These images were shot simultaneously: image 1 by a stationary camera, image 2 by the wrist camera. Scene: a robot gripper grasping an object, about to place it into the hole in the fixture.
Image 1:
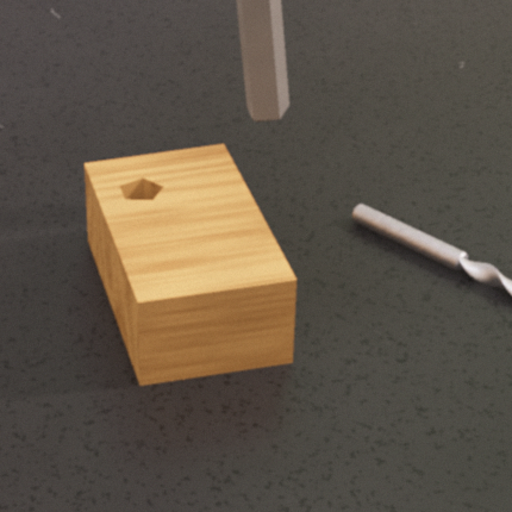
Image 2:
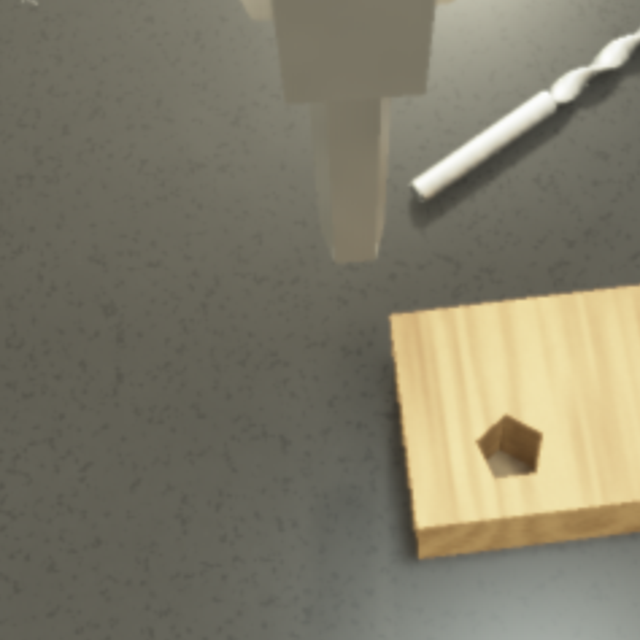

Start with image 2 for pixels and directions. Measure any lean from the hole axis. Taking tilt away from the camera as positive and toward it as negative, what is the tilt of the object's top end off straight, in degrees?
-6.5°

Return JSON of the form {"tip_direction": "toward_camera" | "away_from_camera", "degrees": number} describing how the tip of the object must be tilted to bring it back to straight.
{"tip_direction": "toward_camera", "degrees": 6.5}

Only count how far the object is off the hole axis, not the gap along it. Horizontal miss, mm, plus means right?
-25.2 mm

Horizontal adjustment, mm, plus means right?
25.2 mm

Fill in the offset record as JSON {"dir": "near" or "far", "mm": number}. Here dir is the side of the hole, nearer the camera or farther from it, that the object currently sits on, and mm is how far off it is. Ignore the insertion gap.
{"dir": "far", "mm": 34.4}

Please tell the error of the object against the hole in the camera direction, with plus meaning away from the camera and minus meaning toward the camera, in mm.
+34.4 mm

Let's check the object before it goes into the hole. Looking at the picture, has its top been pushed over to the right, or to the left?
Right

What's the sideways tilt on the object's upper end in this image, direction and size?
Right, 3.2°

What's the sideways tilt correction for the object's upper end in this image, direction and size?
Left, 3.2°
